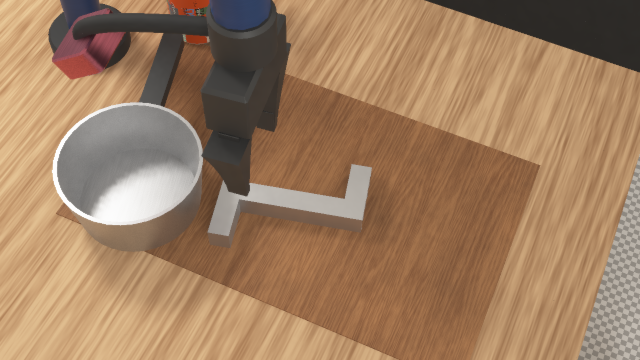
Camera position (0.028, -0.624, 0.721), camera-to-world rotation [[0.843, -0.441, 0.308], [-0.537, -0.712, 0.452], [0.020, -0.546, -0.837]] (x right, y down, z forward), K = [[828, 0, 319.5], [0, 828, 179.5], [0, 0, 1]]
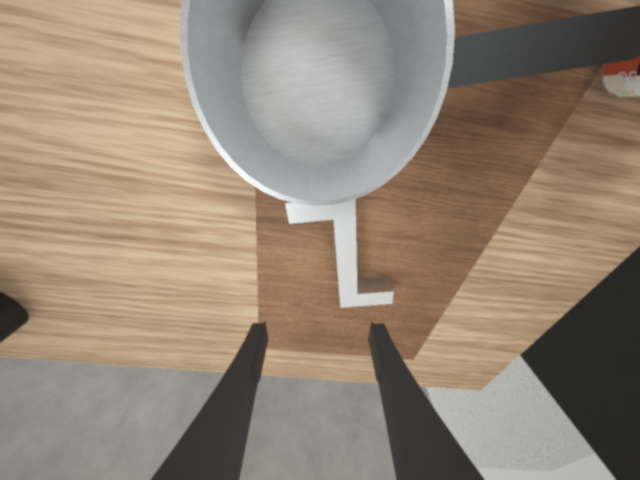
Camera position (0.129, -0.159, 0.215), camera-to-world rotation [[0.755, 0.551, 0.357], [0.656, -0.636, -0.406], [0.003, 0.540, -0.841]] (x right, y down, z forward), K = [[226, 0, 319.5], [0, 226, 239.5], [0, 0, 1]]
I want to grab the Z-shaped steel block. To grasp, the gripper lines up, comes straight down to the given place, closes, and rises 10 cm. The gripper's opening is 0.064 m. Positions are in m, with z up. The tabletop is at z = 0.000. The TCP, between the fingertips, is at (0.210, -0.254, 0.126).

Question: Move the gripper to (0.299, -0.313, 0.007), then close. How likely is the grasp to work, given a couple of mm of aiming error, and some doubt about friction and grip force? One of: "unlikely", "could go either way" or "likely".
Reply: unlikely

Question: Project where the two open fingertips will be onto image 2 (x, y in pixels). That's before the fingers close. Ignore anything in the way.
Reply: (316, 299) and (364, 299)

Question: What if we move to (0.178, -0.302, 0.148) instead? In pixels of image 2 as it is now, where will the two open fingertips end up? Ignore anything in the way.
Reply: (166, 380) and (277, 380)

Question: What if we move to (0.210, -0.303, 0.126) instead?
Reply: (228, 362) and (318, 362)
